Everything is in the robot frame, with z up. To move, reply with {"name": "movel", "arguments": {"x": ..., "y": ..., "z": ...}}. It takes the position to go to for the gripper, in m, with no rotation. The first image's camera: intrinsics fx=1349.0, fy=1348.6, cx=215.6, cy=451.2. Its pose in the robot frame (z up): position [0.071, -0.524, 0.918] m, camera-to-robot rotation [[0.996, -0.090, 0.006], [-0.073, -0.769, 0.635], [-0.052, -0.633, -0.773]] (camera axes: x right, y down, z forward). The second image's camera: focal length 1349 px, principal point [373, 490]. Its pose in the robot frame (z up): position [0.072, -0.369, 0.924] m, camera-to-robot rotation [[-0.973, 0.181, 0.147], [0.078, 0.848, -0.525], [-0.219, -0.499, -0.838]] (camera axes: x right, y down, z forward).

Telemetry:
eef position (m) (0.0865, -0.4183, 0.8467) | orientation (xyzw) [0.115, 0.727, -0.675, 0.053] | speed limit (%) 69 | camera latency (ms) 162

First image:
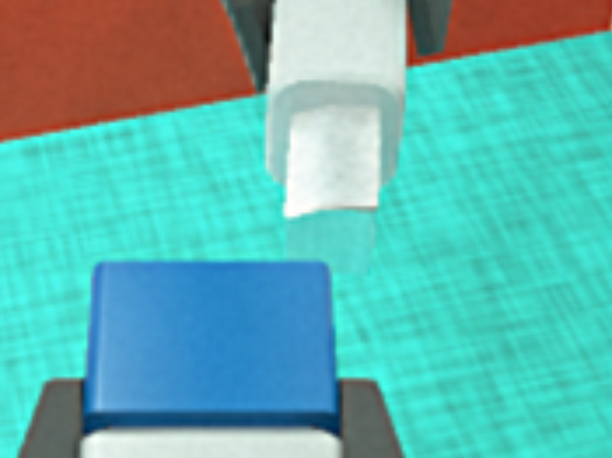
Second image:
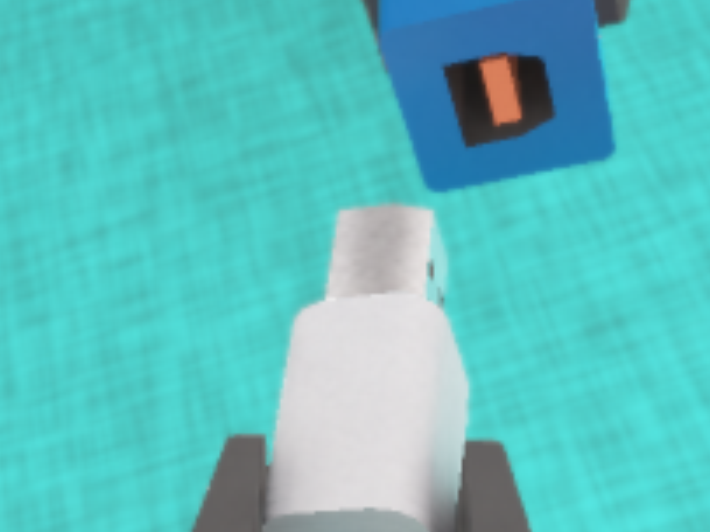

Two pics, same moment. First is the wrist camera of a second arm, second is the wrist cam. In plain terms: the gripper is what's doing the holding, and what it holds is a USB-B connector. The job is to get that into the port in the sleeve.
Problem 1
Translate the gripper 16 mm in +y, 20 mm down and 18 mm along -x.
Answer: {"name": "movel", "arguments": {"x": 0.0685, "y": -0.4023, "z": 0.8267}}
